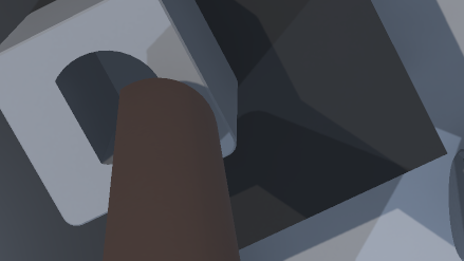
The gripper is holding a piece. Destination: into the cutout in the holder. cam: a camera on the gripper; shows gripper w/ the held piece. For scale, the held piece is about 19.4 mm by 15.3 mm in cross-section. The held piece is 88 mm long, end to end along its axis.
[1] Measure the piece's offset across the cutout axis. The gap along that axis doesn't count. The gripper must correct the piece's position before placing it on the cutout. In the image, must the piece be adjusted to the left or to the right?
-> To the left
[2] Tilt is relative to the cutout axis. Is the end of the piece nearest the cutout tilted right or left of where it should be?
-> left
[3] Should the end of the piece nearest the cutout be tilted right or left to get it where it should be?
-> right
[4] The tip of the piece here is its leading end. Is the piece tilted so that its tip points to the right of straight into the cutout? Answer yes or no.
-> no
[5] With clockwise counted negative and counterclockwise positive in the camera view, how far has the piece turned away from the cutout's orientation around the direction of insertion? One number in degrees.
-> -26°
